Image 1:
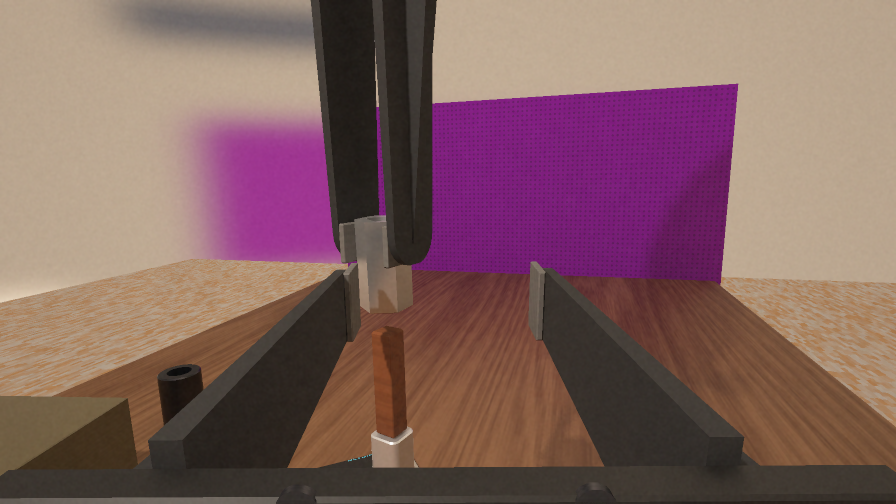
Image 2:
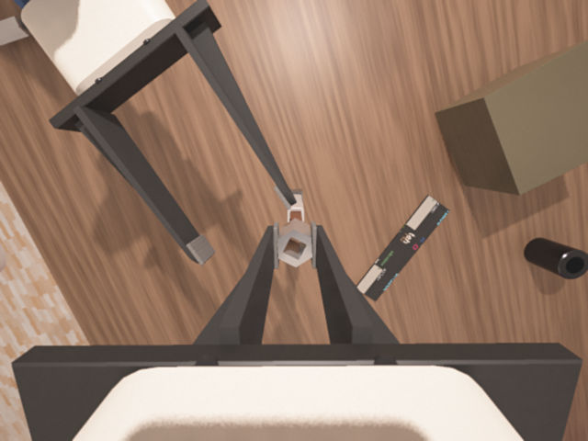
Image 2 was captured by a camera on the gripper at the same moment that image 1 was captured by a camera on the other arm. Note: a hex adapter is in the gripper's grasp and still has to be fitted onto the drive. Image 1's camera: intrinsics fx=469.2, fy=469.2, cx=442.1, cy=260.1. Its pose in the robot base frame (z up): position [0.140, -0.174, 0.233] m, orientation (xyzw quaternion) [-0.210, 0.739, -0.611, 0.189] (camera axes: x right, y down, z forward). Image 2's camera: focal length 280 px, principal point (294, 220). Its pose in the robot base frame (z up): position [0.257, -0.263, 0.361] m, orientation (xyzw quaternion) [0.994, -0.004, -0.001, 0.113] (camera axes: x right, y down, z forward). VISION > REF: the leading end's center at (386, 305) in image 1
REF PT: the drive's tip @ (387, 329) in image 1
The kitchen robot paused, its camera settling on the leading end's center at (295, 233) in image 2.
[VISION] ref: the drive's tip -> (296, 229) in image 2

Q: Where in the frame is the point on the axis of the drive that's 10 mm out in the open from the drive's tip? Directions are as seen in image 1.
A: (386, 305)

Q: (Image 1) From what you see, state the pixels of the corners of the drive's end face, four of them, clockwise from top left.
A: (373, 331), (386, 325), (401, 328), (388, 334)

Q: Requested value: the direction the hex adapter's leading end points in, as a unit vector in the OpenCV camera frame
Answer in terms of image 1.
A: [0.03, 0.97, 0.23]

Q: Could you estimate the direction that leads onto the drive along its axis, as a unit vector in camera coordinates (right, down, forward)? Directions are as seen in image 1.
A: [0.02, 0.98, 0.18]

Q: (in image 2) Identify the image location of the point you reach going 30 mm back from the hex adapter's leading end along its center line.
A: (295, 245)

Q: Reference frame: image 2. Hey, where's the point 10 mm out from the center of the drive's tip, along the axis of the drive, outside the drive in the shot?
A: (296, 233)

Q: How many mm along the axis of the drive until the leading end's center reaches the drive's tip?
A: 10.0 mm

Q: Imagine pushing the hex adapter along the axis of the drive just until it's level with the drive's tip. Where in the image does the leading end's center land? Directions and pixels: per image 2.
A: (295, 229)

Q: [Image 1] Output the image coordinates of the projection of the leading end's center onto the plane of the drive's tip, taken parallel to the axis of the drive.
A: (387, 329)

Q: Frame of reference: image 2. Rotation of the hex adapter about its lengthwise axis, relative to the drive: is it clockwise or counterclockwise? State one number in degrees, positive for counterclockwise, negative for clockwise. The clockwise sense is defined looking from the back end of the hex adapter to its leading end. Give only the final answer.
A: -27.1

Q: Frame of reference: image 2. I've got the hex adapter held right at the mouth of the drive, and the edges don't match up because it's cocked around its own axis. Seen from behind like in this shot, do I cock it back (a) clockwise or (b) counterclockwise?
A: b

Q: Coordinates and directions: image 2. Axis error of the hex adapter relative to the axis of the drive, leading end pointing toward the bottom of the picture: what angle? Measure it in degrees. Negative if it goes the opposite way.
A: 2.4

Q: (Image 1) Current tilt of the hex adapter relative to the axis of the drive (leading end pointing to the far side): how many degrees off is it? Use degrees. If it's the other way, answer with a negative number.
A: 2.7
